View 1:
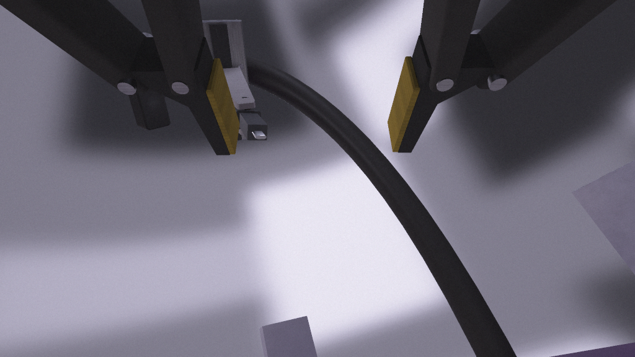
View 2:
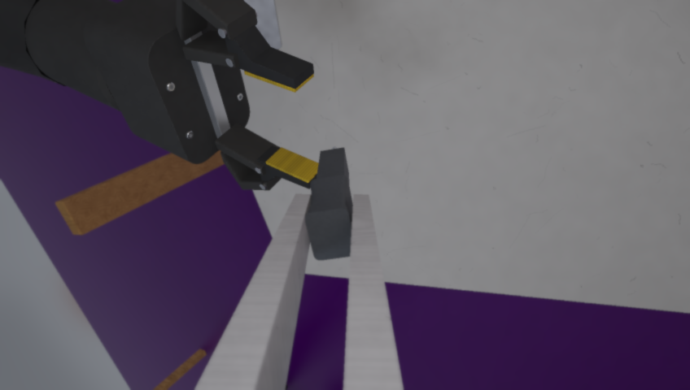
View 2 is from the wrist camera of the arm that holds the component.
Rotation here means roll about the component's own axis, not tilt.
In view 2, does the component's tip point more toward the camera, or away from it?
away

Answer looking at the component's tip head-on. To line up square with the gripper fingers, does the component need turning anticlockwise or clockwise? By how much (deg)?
anticlockwise, 9 degrees

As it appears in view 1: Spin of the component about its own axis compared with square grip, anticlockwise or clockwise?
clockwise

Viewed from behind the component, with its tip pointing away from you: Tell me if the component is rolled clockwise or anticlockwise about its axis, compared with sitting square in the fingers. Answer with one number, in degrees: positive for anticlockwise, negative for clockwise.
9
